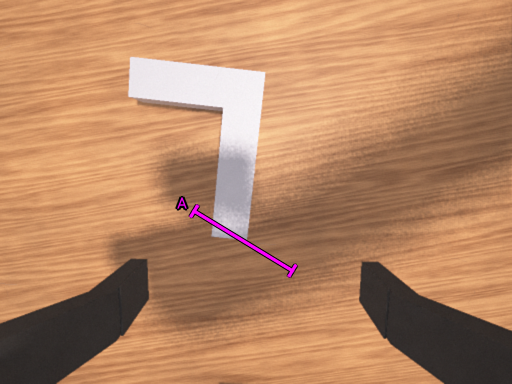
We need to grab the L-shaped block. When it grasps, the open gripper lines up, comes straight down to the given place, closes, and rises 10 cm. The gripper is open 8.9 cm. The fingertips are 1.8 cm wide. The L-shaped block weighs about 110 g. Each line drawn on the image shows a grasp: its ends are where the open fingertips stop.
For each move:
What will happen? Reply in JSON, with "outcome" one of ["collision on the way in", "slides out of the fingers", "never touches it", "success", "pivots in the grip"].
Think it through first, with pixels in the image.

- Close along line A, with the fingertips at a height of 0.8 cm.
Open fingertips: [194, 211] and [292, 270]
Way in: clear.
The fingers overlap it by 1.9 cm from their tips.
They meet a corner or a slope.
That's too steep for friction to hold.
Answer: {"outcome": "slides out of the fingers"}
